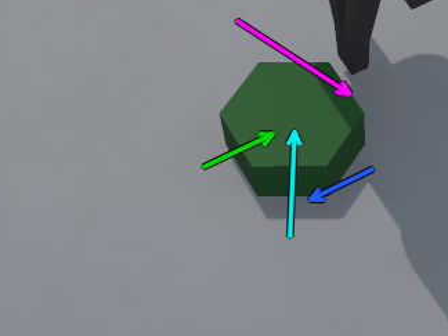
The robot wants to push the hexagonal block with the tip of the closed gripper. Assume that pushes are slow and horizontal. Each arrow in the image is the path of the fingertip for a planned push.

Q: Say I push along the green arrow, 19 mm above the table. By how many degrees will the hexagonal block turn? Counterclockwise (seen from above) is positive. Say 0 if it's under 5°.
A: 0
